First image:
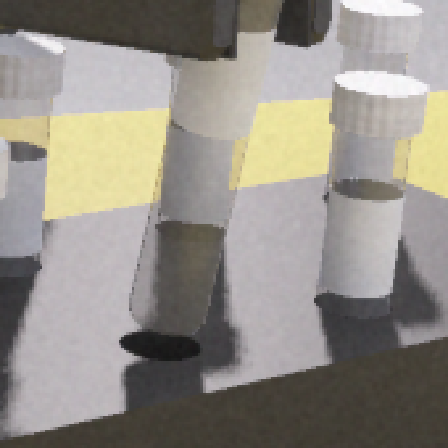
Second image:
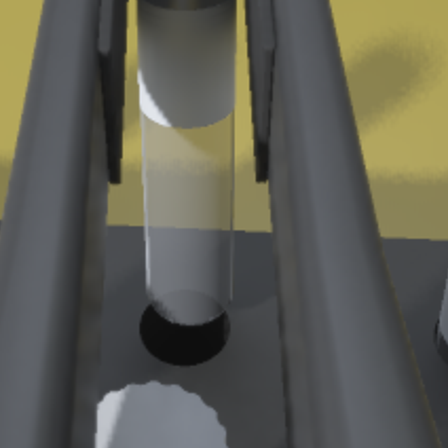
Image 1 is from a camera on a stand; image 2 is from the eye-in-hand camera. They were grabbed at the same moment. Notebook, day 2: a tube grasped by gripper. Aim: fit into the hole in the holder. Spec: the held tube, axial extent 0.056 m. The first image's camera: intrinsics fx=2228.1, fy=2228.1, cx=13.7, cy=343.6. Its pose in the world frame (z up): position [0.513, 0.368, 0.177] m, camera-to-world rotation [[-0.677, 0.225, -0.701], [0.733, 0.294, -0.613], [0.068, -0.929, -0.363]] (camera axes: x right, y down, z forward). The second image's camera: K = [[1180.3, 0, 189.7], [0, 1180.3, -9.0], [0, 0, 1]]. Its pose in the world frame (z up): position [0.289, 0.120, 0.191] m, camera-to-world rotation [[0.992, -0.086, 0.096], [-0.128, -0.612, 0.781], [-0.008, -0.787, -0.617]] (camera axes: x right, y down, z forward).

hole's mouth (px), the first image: (160, 345)
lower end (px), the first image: (165, 318)
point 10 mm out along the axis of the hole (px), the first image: (167, 272)
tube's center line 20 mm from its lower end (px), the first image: (198, 178)
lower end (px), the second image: (190, 296)
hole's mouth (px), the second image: (184, 326)
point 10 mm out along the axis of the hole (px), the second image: (183, 272)
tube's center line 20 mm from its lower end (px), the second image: (188, 158)
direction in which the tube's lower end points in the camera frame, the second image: [0.01, 0.88, 0.48]
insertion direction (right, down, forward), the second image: [0.01, 0.79, 0.62]
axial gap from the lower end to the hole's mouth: 4.2 mm
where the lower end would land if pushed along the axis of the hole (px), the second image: (190, 319)
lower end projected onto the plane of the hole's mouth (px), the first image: (162, 349)
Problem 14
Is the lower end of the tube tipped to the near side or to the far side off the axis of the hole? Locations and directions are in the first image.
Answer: far side
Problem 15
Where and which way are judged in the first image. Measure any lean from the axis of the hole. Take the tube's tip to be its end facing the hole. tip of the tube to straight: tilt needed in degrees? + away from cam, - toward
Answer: -6°
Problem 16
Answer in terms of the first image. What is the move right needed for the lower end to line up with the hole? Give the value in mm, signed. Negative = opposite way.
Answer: -0.3
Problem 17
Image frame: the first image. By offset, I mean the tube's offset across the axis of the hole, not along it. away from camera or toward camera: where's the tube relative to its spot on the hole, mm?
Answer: toward camera, 1.3 mm
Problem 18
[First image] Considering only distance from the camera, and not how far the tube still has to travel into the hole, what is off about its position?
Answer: It is too close to the camera
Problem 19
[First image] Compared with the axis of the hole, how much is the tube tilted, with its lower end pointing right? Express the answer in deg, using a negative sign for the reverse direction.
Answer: -7
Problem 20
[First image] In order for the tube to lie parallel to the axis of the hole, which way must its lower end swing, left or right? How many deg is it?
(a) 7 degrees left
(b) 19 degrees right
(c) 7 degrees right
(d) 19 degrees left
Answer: c
